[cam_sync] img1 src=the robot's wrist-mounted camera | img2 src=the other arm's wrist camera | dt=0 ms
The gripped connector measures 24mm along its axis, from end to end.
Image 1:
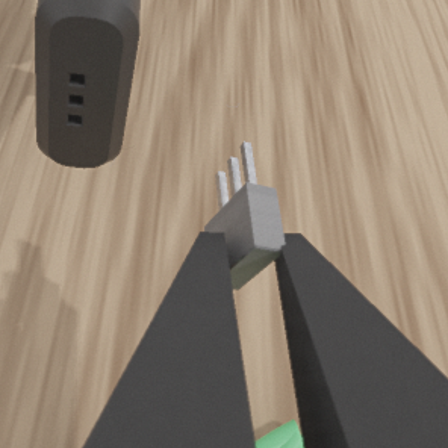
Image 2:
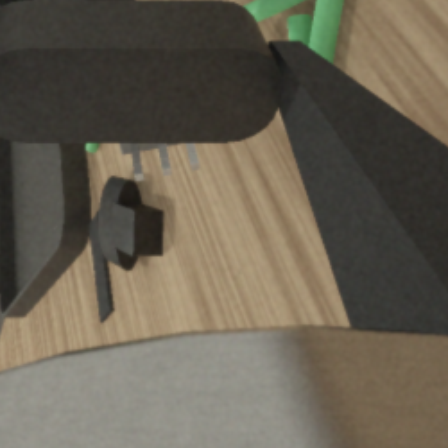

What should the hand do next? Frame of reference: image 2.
Tilt the gripped connector's tail end 3 deg toward the camera, pivoting on its leading end. Roll it 15 deg counterclockwise, as seen from its tail end. Shift the gripped connector 3.7 mm left and 31.7 mm toward the camera. Then slide it straight in.

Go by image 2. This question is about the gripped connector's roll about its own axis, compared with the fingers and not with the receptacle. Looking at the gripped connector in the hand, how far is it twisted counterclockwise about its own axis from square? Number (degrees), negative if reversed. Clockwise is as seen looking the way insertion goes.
-24
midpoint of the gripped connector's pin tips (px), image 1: [232, 159]
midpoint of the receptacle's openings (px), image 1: [75, 101]
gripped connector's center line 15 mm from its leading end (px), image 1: [240, 227]
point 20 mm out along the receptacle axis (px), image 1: [66, 197]
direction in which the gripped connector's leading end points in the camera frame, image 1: [-0.07, -0.84, 0.53]
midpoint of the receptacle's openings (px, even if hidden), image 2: [117, 31]
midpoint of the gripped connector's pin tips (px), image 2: [167, 172]
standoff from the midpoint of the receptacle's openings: 1.2 mm
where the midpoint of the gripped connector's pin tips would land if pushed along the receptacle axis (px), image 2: [168, 176]
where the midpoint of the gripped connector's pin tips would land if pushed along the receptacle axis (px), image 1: [232, 154]

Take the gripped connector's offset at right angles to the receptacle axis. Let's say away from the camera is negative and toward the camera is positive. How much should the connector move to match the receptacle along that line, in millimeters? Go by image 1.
+14.7 mm
